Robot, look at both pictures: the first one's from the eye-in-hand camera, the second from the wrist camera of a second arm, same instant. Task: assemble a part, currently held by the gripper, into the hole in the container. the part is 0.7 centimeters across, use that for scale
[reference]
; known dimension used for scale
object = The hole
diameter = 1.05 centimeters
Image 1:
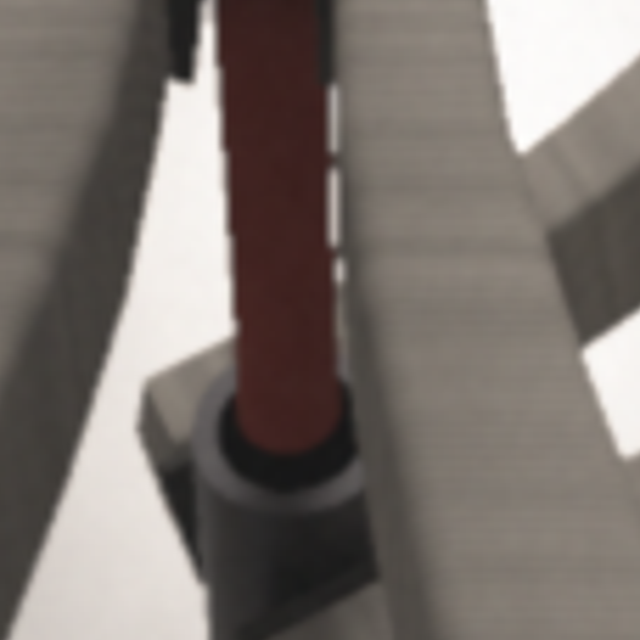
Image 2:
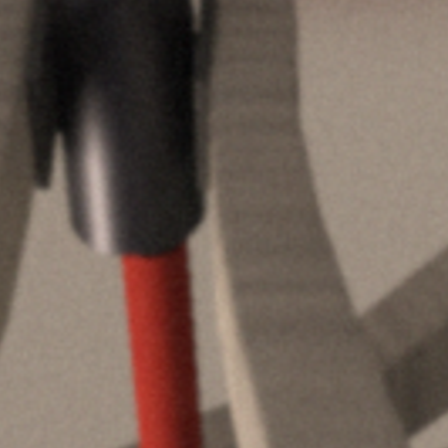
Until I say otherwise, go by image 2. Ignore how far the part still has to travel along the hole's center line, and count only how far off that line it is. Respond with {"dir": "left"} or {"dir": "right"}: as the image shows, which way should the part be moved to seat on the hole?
{"dir": "left"}
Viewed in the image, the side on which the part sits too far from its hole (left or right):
Right
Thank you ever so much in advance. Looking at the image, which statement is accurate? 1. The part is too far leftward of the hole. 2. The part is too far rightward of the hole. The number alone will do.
2
